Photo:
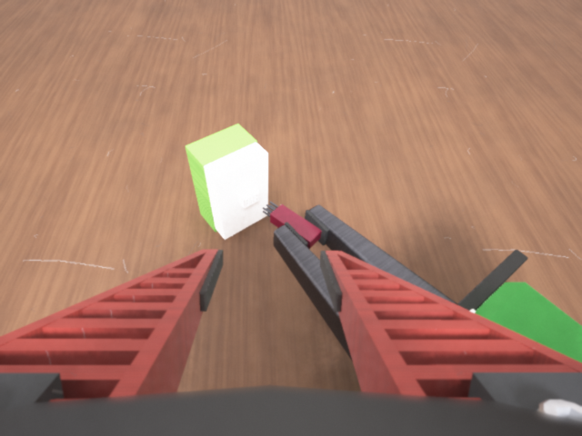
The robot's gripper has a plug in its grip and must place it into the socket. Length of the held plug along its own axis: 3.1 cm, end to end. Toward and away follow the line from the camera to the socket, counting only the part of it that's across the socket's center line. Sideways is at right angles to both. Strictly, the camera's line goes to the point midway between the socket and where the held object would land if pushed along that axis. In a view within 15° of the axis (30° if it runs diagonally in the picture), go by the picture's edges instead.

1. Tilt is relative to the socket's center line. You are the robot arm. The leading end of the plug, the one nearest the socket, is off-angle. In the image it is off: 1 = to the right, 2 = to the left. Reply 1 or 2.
2

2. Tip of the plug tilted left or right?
Left

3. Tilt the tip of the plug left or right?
Right

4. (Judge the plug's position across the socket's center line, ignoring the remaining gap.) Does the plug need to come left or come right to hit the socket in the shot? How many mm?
Left, 3.1 mm
